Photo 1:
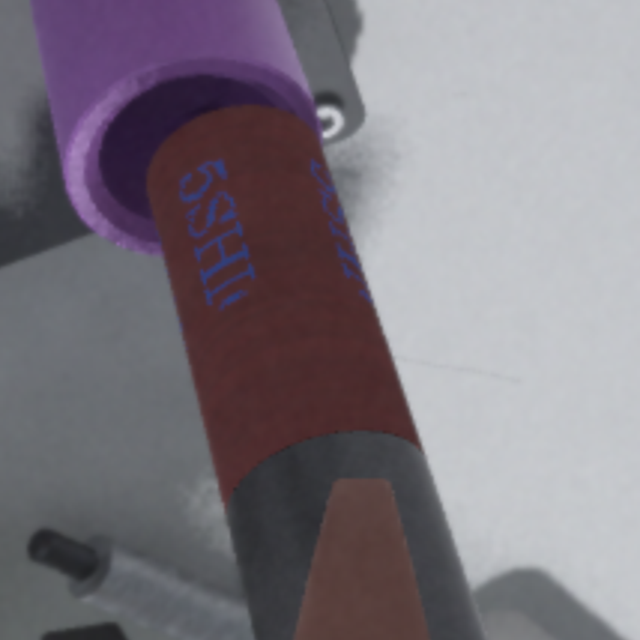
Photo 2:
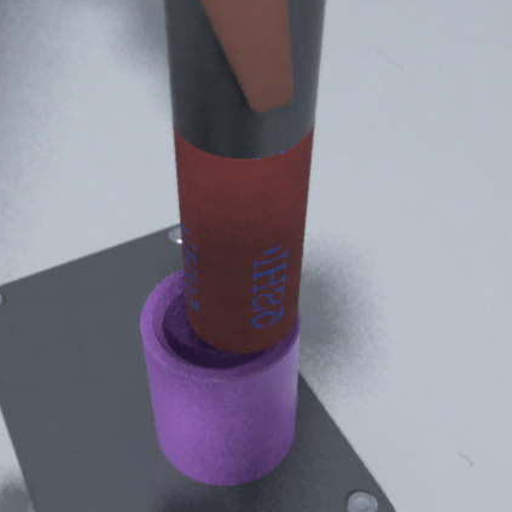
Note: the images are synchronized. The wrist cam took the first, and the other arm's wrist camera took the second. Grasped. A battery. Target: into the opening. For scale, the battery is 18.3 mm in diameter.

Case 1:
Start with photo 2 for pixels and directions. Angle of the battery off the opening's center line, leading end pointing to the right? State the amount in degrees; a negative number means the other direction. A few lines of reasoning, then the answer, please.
Leading end at (241,308)
30 mm back along its center line: (242,176)
If it were straight, that would be at (238,165)
The difference has a component of 3.5 px to the right
At about 7.2 px/mm, that's 3.5 / 7.2 = 0.5 mm
Its rear end leans asin(0.5 / 30) = 1° that way, so its leading end points to the left
Answer: -1
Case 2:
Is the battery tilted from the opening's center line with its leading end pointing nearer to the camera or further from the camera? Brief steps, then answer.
Leading end at (241,308)
30 mm back along its center line: (242,176)
If it were straight, that would be at (238,165)
The difference has a component of 10.4 px nearer to the camera
At about 4.49 px/mm, that's 10.4 / 4.49 = 2.3 mm
Its rear end leans asin(2.3 / 30) = 4° that way, so its leading end points further from the camera
Answer: Further
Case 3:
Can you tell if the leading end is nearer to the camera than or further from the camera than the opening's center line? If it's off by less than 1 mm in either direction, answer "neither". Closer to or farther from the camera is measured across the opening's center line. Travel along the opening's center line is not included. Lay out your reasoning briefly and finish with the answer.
Photo 2: leading end at (241,308), opening at (219,315)
Photo 1: leading end at (234,169), opening at (196,162)
Let g be the gap along the axis, d the offset away from photo 2's camera, and s the offset to the right in photo 2
s ≈ 3.7 mm
In photo 2 it looks 1.1 mm out along the axis: 0.66 g + 0.75 d - 0.02 s = 1.1
In photo 1 it looks 1.8 mm out along the axis: 0.65 g - 0.72 d + 0.24 s = 1.8
Solving: g = 1.6 mm, d = 0.2 mm
Answer: neither
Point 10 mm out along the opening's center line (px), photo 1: (214,226)
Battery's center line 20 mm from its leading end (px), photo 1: (276,315)
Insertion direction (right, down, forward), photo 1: [-0.24, -0.67, 0.70]
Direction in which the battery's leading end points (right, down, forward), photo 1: [-0.24, -0.72, 0.65]
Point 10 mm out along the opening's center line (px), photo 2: (217,274)
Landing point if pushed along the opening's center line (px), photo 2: (242,314)
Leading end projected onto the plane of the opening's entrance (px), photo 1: (232,160)
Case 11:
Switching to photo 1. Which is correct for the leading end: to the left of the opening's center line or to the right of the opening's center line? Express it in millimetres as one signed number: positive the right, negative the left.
3.5
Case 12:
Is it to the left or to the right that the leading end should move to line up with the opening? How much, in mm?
Left, 3.5 mm
